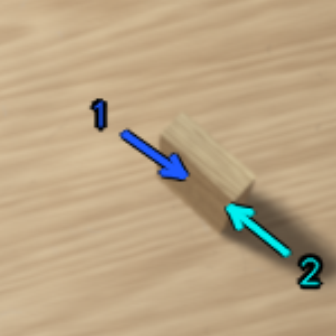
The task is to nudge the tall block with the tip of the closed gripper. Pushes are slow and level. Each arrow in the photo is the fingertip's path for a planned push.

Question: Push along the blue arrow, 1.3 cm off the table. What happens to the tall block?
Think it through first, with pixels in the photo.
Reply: The push goes from (125, 134) to (183, 175).
In the photo, it goes mostly right.
The center of mass is at (202, 176). Projected to the push's height, it's at (199, 190).
The push's line passes through the center of mass.
Pushing right, through the center of mass, slides it with almost no turn.
Answer: It slides along with almost no turn.
